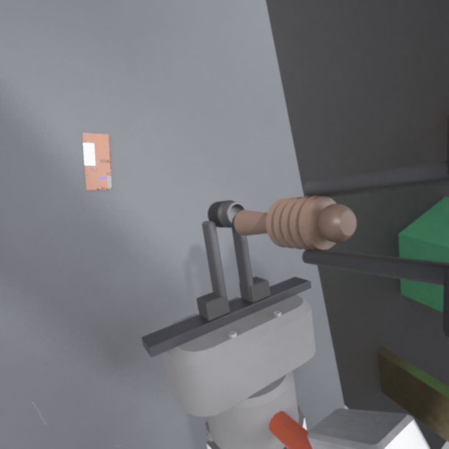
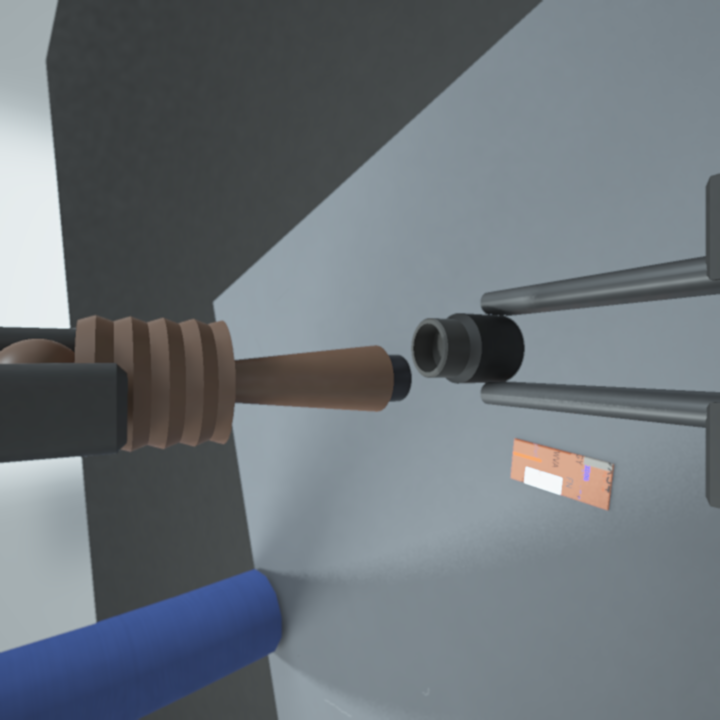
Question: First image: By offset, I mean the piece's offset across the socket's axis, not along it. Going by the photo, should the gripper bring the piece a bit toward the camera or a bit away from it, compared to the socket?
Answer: A bit away from the camera, 6 mm.

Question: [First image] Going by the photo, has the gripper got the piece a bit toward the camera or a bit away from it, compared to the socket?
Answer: A bit toward the camera, 6 mm.

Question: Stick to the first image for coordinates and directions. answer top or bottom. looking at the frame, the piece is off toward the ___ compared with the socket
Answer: bottom

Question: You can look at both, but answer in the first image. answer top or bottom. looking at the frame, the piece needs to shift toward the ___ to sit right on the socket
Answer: top

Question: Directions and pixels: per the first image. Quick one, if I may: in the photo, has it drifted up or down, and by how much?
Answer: Down, 5 mm
